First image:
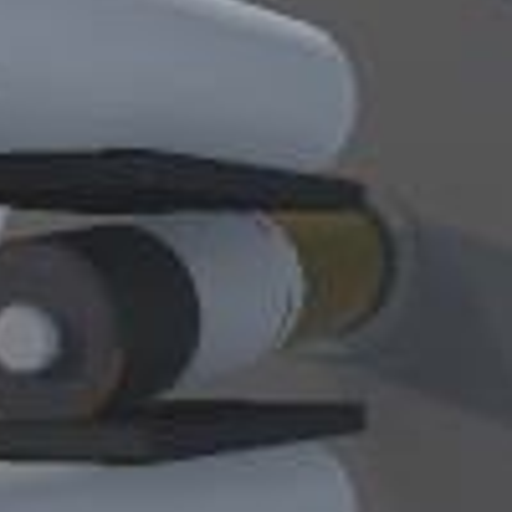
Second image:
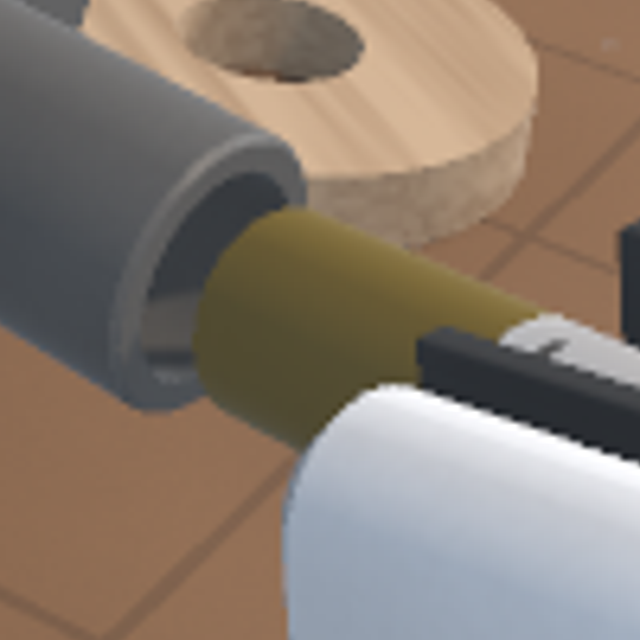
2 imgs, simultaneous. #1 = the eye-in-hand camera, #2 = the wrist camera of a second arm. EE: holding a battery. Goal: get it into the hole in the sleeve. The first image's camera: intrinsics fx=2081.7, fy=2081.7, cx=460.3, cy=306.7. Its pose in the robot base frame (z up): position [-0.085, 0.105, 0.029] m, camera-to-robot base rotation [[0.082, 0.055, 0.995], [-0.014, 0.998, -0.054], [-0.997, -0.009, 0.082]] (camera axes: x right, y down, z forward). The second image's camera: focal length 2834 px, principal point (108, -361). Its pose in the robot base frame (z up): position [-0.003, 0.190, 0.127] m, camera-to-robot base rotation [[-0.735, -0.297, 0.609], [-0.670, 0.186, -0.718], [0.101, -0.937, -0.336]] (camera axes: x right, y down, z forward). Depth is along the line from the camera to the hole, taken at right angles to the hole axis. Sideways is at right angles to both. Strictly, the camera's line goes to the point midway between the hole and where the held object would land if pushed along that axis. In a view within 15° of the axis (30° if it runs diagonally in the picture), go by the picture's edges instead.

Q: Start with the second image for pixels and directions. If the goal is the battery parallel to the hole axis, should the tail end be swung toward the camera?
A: no
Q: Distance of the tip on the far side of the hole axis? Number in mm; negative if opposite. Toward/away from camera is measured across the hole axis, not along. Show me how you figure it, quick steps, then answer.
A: Tip at (271, 311), hole at (217, 277)
Gap along the axis ≈ 3.6 mm
Pushed straight in, it lands at (214, 278)
Its miss has a component of 1.7 px toward the camera
Scale that way ≈ 10.36 px/mm
Offset = 1.7 / 10.36 = 0.2 mm
=> -0.2
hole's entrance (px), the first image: (323, 262)
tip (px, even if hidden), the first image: (316, 261)
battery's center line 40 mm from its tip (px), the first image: (65, 328)
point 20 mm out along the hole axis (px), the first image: (278, 238)
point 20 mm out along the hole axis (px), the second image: (557, 471)
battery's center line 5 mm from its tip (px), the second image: (342, 345)
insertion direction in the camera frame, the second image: [-0.74, -0.30, 0.61]
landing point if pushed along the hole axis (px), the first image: (323, 265)
